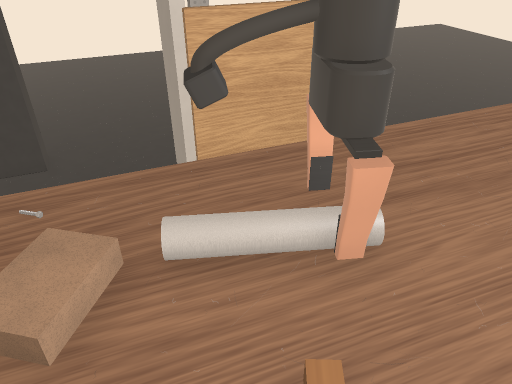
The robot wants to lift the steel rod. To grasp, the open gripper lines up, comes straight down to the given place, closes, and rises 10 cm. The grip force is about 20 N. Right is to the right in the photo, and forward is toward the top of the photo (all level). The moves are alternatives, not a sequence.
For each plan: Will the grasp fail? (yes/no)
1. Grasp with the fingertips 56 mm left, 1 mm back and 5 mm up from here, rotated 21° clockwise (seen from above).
yes
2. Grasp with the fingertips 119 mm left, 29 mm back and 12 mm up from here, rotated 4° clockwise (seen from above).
yes
